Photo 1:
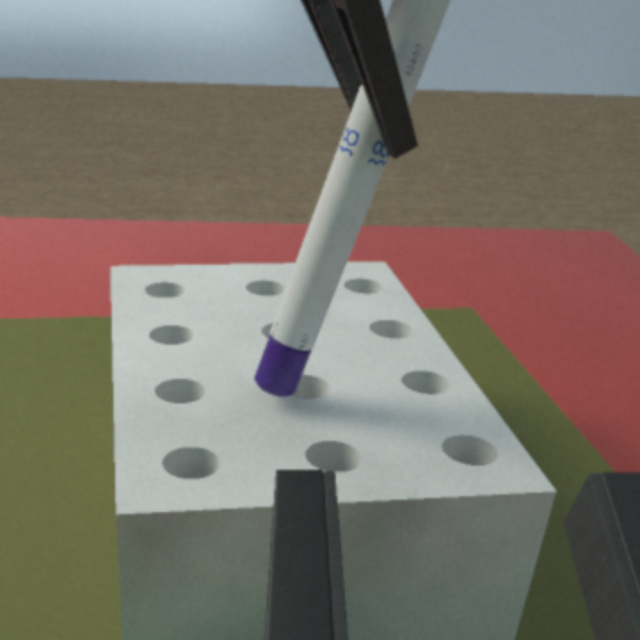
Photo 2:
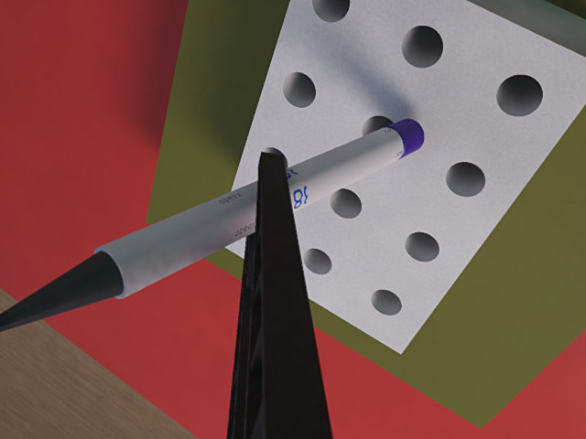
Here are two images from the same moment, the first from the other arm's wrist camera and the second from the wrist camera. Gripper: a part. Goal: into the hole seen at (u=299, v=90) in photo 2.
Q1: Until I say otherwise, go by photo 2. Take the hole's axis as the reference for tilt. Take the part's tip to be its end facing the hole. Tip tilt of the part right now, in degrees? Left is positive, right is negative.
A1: -16°

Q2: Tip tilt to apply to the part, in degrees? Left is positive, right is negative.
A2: +16°

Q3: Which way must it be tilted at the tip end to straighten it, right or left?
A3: left

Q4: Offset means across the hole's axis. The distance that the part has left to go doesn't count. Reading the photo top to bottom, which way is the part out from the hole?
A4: Toward the bottom

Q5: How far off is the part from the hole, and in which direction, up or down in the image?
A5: 6.8 mm down

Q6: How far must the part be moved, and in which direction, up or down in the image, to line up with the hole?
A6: 6.8 mm up

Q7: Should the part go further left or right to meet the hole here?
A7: left

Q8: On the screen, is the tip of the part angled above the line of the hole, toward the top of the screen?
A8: No
